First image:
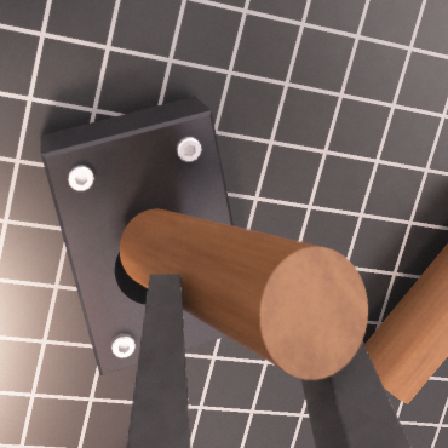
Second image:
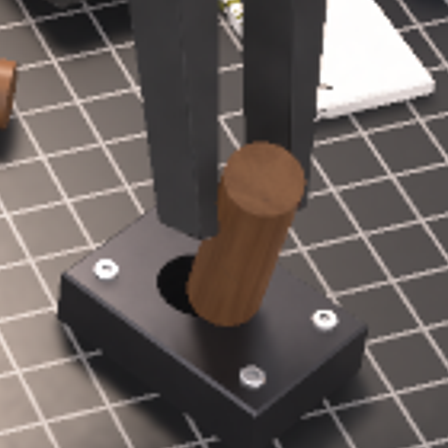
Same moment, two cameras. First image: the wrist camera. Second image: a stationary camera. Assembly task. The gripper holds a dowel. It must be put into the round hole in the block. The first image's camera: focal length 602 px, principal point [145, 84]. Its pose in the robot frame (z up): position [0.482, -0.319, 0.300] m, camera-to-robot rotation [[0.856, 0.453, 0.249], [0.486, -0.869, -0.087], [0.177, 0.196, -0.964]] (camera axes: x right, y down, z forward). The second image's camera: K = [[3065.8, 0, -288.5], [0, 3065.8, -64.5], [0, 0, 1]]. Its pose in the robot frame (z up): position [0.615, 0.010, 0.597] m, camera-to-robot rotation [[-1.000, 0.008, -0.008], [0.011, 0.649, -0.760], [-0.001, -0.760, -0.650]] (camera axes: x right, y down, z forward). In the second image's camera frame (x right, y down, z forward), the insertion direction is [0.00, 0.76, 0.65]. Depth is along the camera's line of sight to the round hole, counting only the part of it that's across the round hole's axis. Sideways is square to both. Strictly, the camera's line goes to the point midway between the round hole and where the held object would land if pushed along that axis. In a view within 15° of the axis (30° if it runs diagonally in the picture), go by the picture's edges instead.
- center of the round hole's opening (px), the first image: [156, 266]
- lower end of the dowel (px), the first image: [155, 247]
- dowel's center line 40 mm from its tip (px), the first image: [285, 299]
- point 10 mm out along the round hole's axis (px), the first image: [168, 296]
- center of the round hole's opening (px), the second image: [200, 285]
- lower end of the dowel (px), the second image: [224, 291]
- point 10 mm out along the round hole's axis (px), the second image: [206, 245]
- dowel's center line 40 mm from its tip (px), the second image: [259, 193]
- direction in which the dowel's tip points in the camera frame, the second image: [0.01, 0.49, 0.87]
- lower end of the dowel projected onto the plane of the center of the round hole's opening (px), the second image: [222, 303]
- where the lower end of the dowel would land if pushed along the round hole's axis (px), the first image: [151, 239]
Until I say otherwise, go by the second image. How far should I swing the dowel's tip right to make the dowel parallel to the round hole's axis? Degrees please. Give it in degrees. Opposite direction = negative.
+4
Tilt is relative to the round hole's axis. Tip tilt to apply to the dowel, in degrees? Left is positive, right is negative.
-4°
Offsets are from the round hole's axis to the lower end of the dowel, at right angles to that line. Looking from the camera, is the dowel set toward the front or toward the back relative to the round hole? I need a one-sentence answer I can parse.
It is set toward the front.
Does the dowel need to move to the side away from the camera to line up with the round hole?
Yes
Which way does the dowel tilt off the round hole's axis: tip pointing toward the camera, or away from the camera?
away
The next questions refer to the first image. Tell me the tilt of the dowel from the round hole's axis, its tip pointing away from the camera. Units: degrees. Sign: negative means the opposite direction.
+13
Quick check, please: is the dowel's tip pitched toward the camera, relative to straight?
No
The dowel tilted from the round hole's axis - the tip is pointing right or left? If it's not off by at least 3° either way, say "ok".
left
